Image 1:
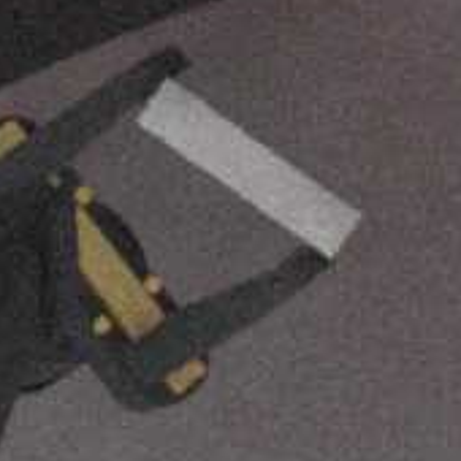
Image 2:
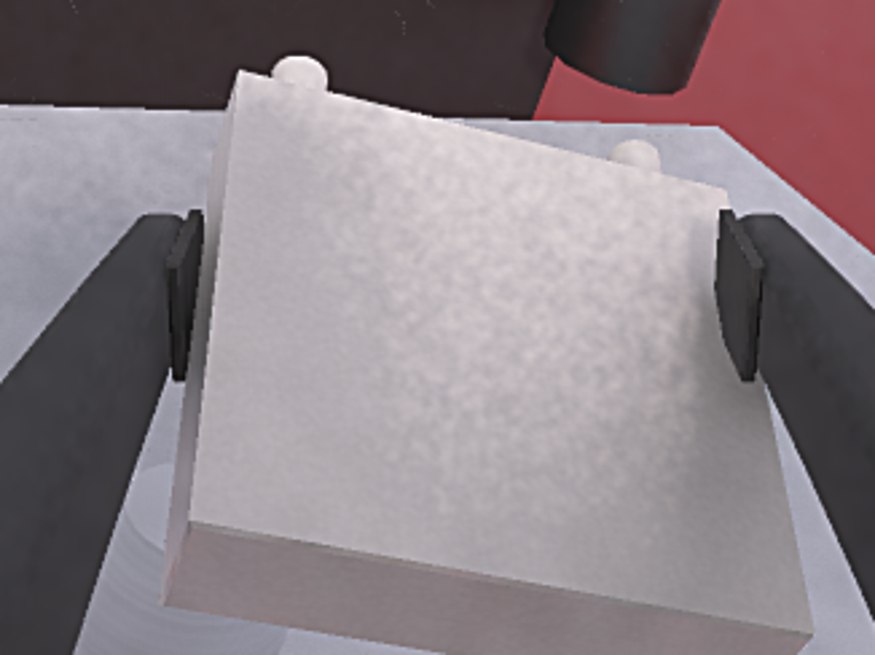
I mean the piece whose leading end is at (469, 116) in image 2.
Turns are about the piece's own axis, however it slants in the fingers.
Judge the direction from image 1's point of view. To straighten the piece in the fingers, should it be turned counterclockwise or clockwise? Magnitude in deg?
18° clockwise
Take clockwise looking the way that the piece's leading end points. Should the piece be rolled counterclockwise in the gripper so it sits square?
Yes
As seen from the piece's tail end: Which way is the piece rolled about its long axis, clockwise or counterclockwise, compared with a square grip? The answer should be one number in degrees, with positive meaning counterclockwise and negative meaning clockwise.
-18
